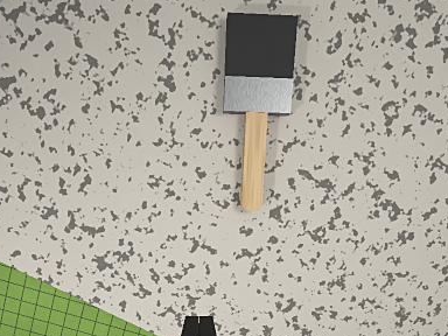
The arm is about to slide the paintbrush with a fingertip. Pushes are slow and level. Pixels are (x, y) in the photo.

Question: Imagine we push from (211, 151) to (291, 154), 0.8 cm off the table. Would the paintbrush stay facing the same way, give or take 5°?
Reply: No.
